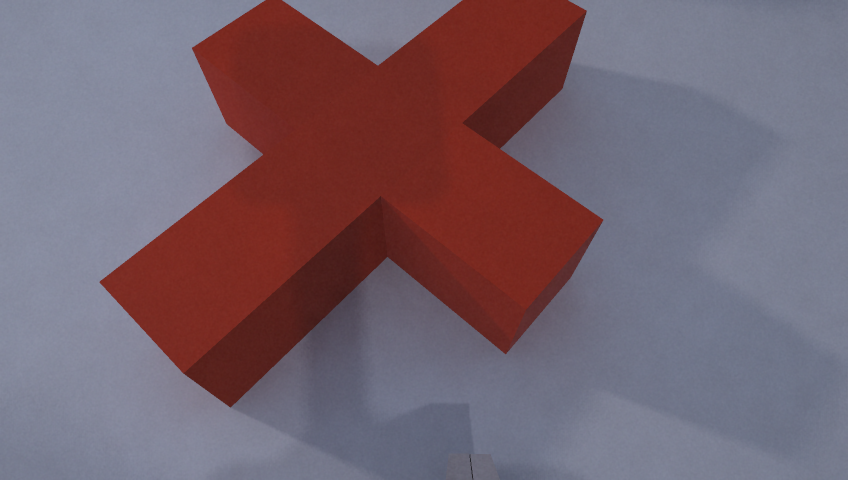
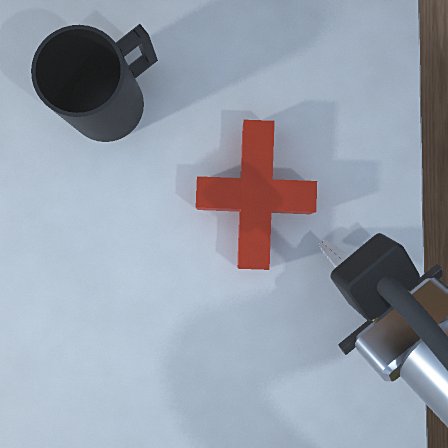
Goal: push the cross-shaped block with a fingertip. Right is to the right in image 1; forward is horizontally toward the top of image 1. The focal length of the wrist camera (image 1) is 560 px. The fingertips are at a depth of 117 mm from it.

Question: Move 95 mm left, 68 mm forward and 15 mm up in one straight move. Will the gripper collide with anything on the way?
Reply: Yes.

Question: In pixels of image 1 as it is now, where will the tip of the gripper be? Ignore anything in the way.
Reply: (70, 156)

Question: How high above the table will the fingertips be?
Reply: 29 mm
